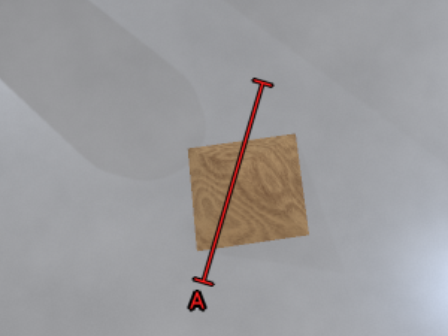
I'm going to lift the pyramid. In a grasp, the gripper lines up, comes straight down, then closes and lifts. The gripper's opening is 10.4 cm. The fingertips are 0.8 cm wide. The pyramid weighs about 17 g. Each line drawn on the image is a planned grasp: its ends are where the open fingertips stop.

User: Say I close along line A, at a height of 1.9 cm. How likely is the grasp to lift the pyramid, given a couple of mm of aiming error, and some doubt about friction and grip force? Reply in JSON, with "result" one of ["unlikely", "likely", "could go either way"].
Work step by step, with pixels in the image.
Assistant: Open fingertips: (203, 281) and (262, 82)
Way in: clear.
The fingers overlap it by 0.8 cm from their tips.
They meet a corner or a slope.
That's too steep for friction to hold.
Answer: {"result": "unlikely"}
